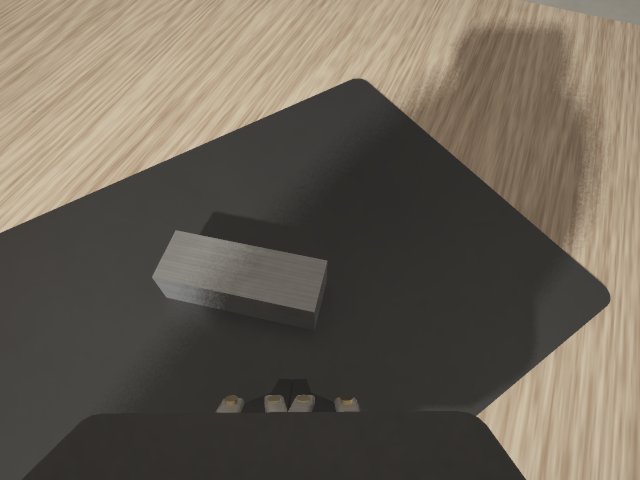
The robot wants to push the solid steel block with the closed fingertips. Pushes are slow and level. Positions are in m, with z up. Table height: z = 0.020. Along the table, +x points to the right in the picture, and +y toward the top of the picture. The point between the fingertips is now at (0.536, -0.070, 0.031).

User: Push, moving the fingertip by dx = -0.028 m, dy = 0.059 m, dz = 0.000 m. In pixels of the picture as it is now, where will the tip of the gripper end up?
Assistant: (239, 263)

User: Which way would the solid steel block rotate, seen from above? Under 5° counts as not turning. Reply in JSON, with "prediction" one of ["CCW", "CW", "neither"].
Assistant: {"prediction": "CCW"}
